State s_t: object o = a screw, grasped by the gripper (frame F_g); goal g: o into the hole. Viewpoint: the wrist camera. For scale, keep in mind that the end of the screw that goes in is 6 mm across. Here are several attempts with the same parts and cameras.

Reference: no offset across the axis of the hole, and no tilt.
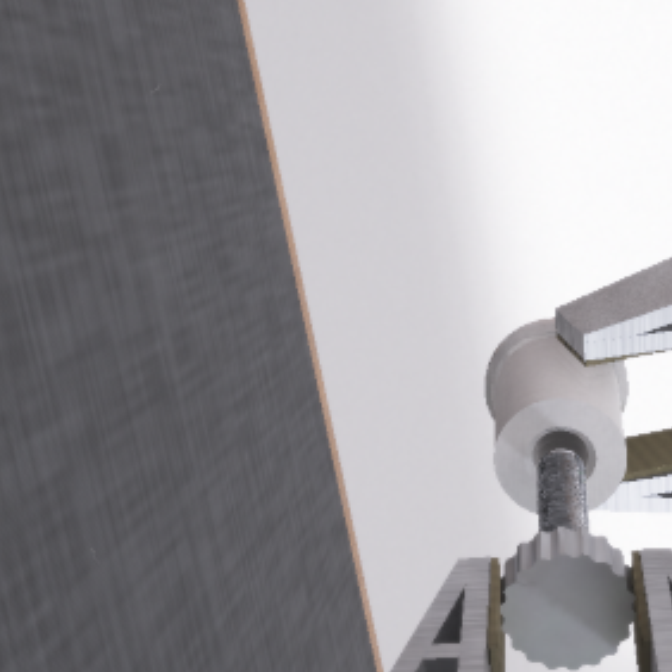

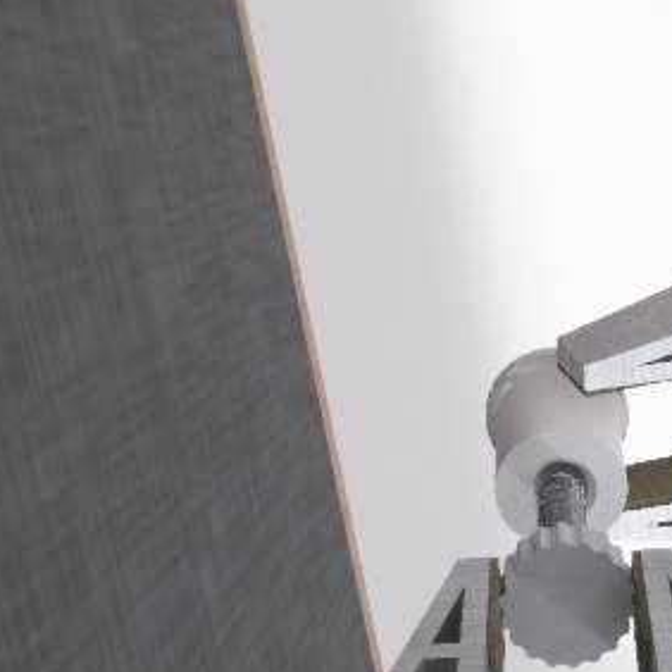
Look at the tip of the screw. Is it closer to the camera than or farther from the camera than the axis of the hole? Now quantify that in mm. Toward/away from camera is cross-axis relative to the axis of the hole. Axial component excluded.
closer, 0.3 mm

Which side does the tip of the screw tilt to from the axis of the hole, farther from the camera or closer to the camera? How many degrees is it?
farther, 7 degrees

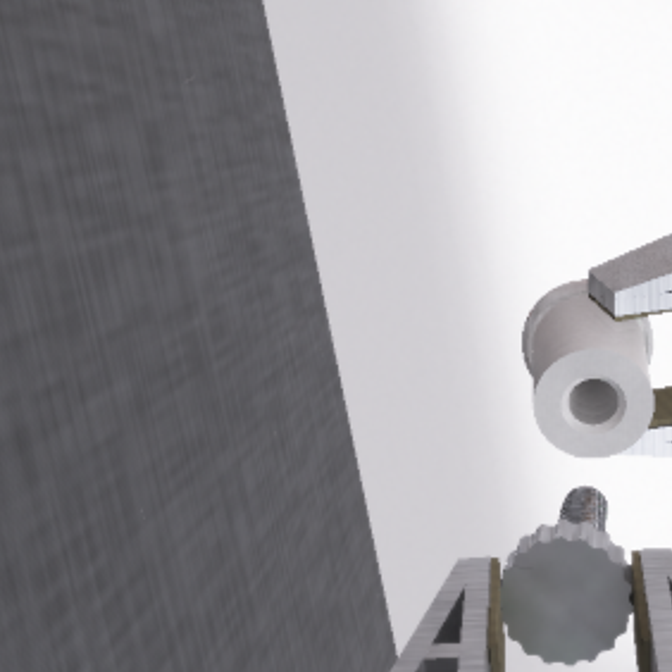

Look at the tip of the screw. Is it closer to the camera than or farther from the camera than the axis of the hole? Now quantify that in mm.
farther, 2.5 mm

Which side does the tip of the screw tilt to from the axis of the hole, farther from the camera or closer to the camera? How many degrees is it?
farther, 11 degrees

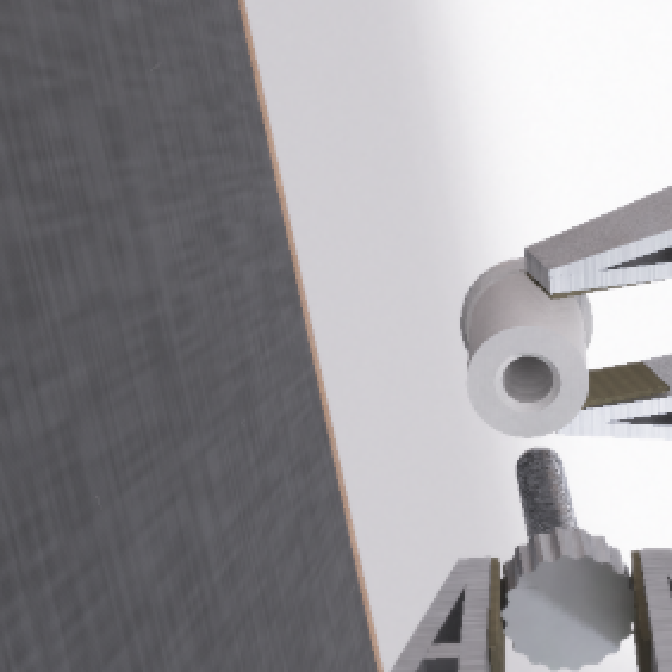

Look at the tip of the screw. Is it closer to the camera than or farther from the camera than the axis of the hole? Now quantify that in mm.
farther, 0.5 mm

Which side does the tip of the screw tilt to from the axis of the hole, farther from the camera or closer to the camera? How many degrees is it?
closer, 1 degree

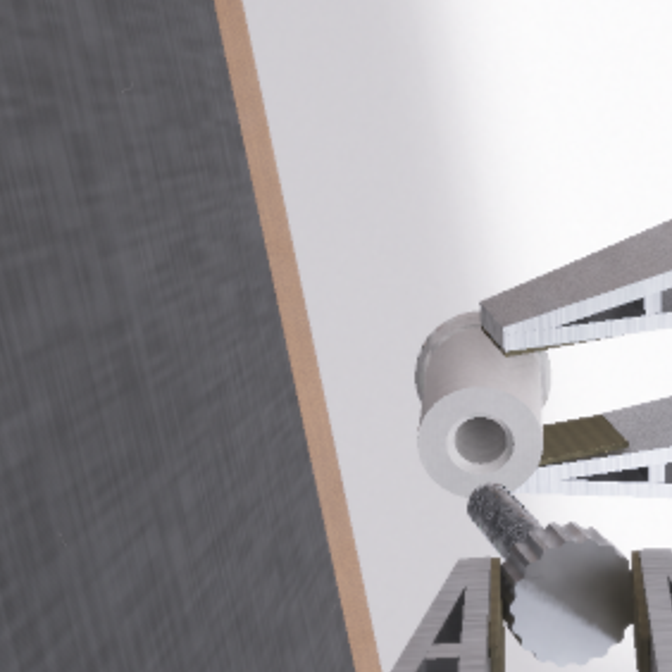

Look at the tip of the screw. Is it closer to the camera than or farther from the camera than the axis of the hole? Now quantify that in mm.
closer, 0.5 mm

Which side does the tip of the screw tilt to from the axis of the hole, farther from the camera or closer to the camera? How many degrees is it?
farther, 10 degrees

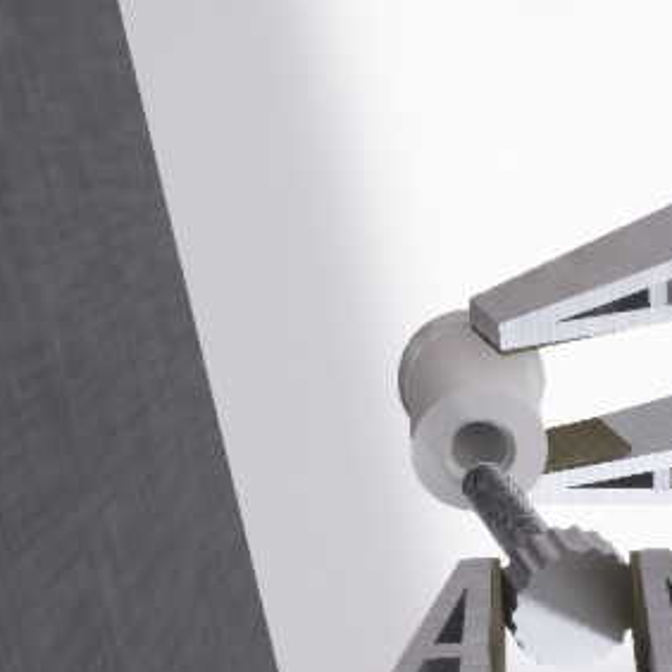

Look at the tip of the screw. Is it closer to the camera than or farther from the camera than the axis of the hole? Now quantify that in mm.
farther, 3.9 mm

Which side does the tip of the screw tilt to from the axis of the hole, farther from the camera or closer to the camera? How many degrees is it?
0 degrees
